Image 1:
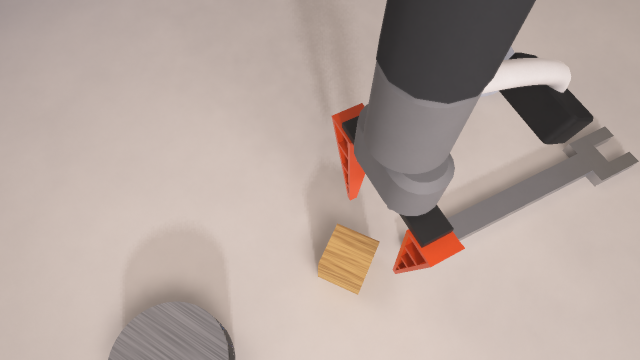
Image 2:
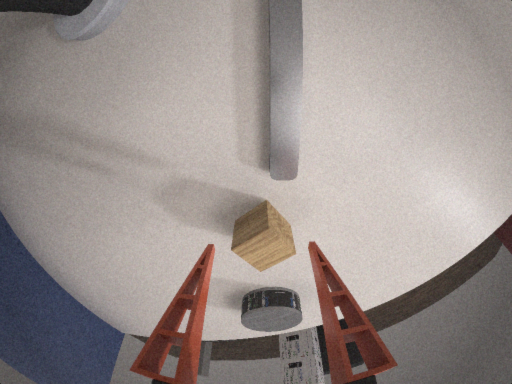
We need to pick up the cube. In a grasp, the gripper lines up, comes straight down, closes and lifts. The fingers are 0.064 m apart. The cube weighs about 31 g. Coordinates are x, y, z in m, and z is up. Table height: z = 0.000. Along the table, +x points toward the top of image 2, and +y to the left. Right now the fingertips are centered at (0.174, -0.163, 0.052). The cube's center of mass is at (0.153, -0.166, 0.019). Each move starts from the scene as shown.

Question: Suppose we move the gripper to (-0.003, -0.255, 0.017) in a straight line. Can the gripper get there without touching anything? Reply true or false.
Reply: false

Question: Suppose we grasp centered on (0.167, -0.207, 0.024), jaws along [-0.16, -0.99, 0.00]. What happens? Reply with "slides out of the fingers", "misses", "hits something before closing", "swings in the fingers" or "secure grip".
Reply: hits something before closing

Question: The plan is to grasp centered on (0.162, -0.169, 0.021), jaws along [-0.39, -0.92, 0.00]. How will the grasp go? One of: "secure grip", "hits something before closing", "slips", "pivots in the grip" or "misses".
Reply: secure grip
